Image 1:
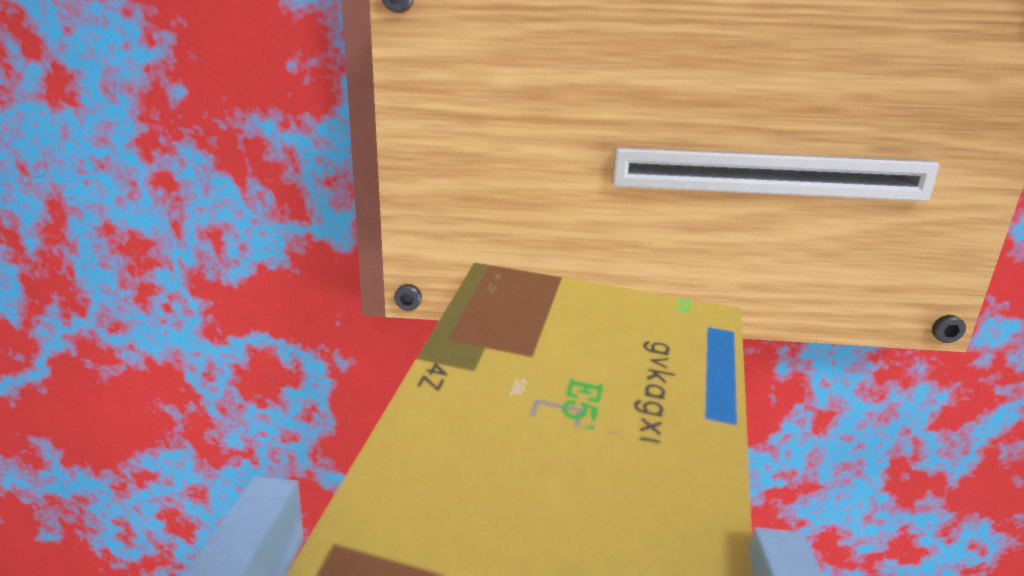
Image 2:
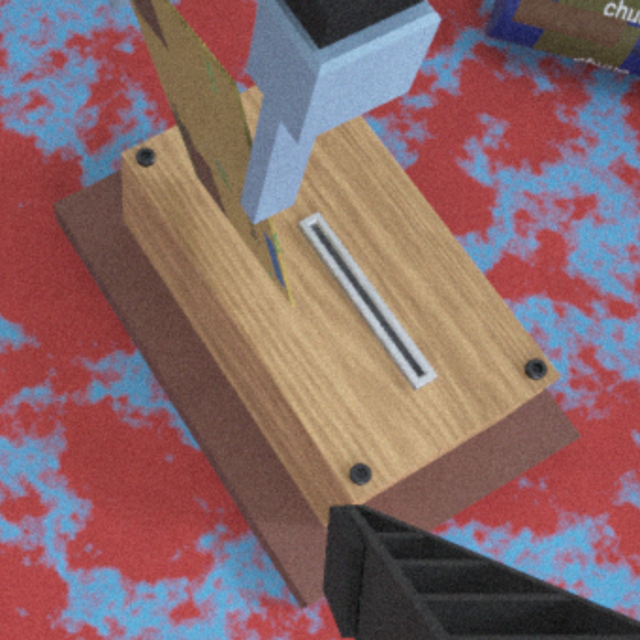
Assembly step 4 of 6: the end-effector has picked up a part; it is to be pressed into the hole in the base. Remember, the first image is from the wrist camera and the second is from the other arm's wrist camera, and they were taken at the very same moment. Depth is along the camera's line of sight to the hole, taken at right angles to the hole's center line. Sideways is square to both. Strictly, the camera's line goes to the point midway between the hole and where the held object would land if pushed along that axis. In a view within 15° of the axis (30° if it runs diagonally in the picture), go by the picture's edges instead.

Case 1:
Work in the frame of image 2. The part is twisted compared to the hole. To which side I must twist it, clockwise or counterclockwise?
Counterclockwise
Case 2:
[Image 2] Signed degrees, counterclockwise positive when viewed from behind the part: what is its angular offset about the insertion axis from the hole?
-2
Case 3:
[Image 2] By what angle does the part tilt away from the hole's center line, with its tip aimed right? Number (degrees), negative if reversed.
17
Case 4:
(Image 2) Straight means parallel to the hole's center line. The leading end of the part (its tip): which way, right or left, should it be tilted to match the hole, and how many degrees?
Left, 17°
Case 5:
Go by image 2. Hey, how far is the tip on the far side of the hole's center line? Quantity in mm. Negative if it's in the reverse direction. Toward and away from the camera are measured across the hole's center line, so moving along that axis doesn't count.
0.5
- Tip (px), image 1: [601, 285]
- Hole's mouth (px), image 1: [772, 175]
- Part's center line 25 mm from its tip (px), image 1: [579, 366]
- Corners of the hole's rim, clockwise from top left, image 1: [630, 163], [921, 176], [918, 187], [629, 174]
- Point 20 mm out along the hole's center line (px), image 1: [812, 200]
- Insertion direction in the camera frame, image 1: [0.08, -0.37, 0.93]
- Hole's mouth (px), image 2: [366, 296]
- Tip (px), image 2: [244, 239]
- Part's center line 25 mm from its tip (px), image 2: [226, 187]
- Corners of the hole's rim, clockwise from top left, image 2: [310, 225], [316, 221], [425, 371], [418, 375]
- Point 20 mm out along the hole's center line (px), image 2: [386, 262]
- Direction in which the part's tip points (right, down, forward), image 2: [0.28, 0.30, 0.91]
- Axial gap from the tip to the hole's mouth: 5.1 mm
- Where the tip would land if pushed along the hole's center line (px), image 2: [241, 248]
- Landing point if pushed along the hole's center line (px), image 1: [600, 276]
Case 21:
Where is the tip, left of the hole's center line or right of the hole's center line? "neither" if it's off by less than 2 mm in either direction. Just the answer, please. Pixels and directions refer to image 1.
Left
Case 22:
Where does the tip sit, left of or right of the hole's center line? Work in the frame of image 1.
Left
